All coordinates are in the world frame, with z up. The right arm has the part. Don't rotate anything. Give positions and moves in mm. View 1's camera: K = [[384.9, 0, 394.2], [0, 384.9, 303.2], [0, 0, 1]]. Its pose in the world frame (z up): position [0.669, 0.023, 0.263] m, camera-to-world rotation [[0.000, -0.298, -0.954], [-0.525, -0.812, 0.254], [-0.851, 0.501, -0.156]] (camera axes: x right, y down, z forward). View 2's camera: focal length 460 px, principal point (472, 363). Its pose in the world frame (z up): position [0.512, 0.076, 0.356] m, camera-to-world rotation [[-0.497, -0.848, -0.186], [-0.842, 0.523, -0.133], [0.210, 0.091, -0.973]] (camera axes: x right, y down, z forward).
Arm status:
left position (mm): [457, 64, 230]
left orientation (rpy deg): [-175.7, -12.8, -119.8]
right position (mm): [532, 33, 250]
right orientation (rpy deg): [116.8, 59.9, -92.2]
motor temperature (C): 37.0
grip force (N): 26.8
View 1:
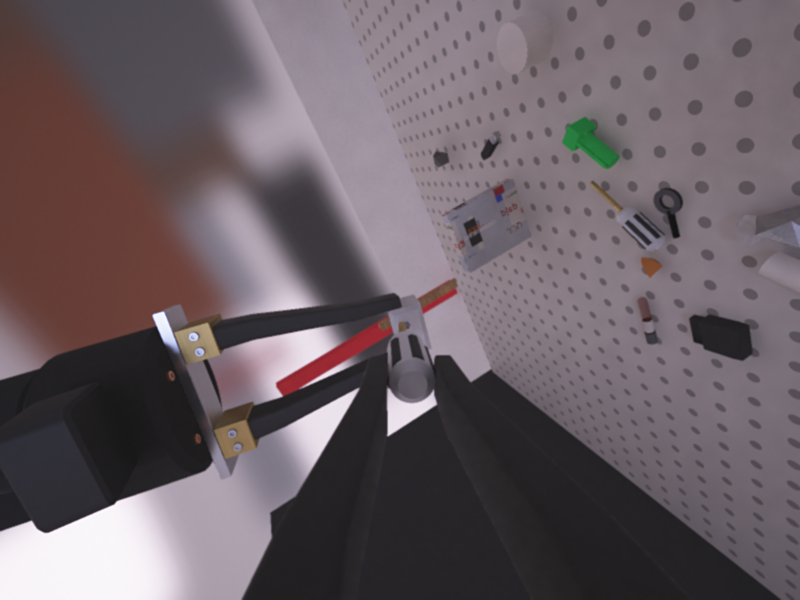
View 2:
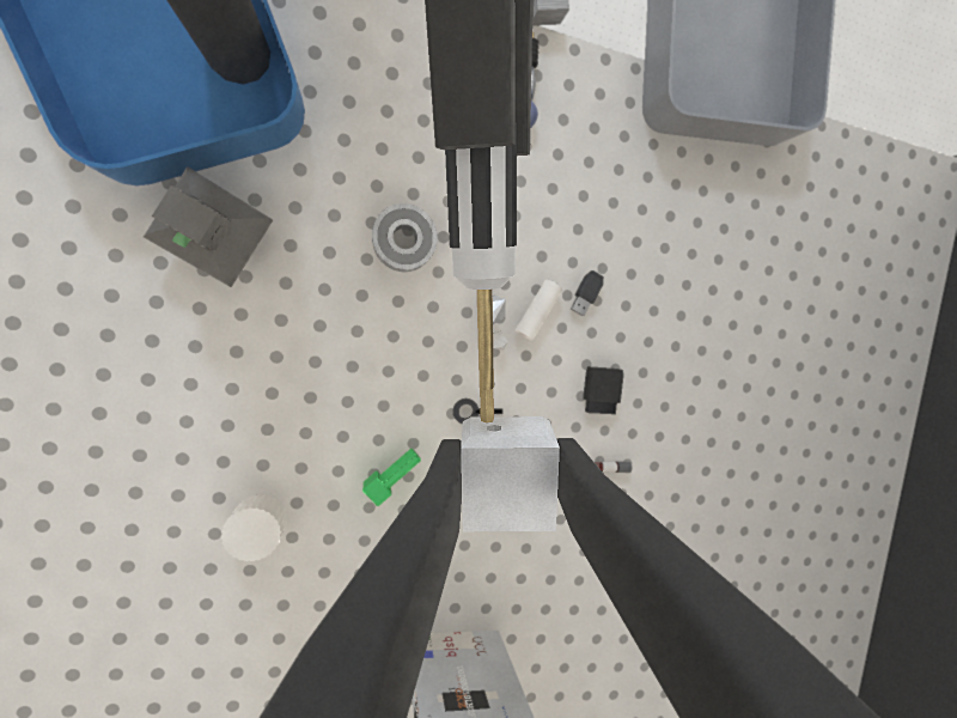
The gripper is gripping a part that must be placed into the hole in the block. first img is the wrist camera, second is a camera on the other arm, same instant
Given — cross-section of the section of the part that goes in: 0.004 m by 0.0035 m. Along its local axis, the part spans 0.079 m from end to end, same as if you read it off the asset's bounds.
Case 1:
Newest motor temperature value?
37.0 C
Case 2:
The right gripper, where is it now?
[532, 33, 250]
